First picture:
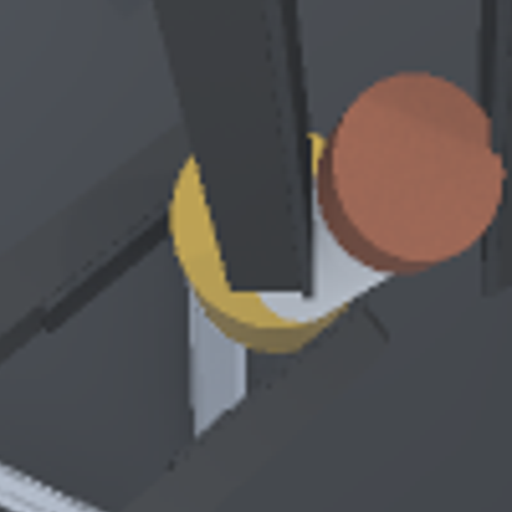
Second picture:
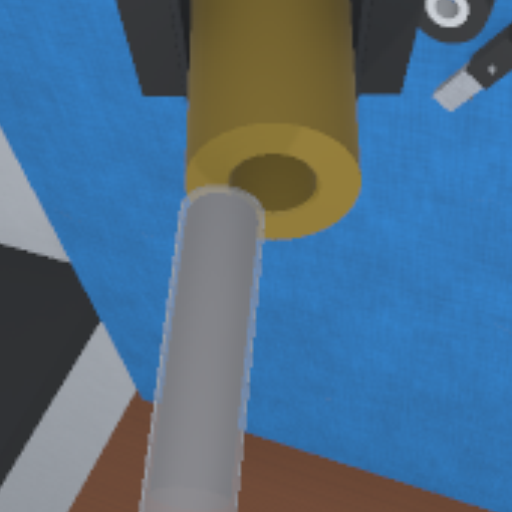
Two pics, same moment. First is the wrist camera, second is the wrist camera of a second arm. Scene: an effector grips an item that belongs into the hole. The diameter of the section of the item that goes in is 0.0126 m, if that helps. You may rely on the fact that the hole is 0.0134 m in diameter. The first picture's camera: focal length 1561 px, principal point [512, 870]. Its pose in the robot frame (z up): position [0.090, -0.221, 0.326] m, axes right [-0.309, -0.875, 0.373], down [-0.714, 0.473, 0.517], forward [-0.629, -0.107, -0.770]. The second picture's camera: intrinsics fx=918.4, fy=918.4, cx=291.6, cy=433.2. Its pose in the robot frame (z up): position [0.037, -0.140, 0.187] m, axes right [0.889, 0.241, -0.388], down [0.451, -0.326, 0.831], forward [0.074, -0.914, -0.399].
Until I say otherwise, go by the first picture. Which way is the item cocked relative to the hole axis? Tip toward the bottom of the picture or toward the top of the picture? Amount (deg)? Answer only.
1° up
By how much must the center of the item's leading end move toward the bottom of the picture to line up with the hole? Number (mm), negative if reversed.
-6.8
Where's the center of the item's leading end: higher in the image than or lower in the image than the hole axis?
lower
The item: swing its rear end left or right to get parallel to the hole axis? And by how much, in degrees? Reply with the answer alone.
7° left
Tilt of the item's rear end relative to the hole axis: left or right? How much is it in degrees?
7° right
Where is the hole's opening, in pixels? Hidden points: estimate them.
[271, 225]
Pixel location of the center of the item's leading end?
[297, 273]
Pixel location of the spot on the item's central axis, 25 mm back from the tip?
[324, 250]
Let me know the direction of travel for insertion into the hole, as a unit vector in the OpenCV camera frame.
[-0.14, -0.23, 0.96]
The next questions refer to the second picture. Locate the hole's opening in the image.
[273, 186]
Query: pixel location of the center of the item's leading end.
[223, 207]
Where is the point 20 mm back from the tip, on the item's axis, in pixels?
[209, 328]
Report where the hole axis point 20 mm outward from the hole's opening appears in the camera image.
[274, 297]
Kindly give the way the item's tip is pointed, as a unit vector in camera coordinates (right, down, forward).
[0.07, -0.94, 0.34]
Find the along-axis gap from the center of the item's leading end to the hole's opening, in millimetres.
5.2
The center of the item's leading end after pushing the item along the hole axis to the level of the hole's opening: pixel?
[224, 179]
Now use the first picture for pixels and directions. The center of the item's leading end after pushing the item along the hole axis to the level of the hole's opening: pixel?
[297, 278]
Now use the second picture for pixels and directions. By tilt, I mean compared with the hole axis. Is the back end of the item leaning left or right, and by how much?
Left, 5°
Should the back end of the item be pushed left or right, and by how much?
Right, 5°
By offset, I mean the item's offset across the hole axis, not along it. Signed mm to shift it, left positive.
-7.5 mm
